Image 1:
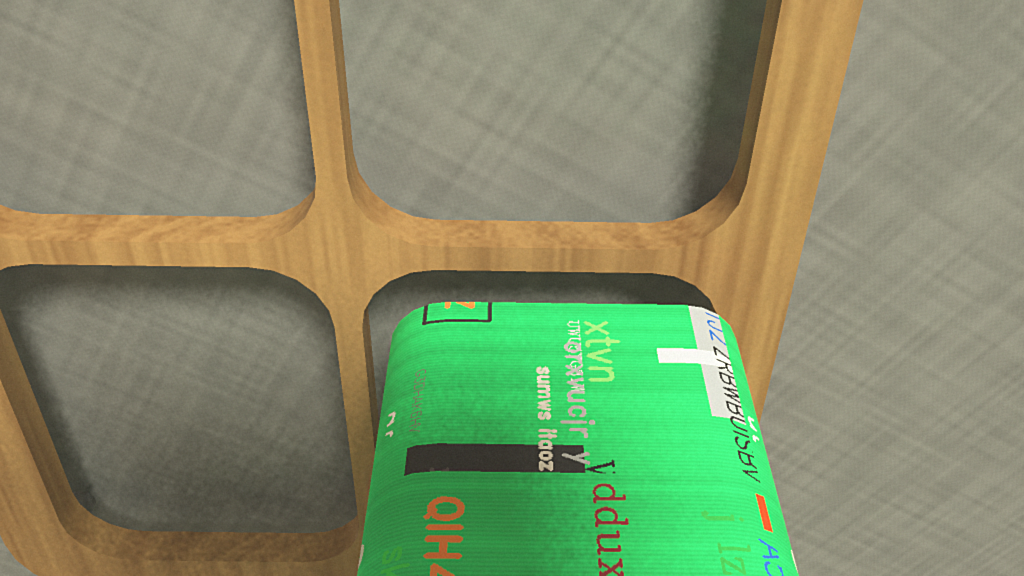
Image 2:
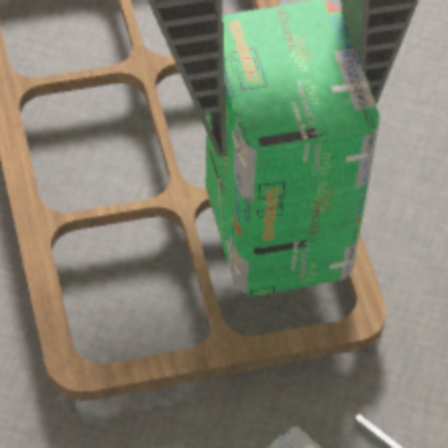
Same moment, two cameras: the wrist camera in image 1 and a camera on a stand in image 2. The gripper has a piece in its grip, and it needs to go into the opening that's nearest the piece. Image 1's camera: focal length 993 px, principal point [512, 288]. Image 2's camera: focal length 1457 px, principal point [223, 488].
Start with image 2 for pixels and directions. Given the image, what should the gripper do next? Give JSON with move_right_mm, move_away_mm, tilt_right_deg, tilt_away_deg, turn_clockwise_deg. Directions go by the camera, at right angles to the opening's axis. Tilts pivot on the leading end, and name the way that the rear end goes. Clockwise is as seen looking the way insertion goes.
{"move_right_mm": -0.3, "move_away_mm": -7.0, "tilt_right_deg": 0, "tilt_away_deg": 0, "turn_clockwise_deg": 0}
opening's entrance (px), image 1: [535, 437]
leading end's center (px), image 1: [555, 462]
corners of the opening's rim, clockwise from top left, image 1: [356, 268], [729, 274], [672, 566], [386, 563]
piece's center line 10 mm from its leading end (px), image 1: [558, 518]
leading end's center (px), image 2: [278, 223]
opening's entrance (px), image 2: [274, 257]
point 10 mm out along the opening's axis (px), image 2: [276, 240]
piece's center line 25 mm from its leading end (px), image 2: [282, 178]
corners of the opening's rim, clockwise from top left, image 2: [188, 200], [317, 178], [364, 315], [228, 341]
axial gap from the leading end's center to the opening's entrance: 10.9 mm
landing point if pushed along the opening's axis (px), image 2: [276, 242]
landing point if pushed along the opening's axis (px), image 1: [553, 407]
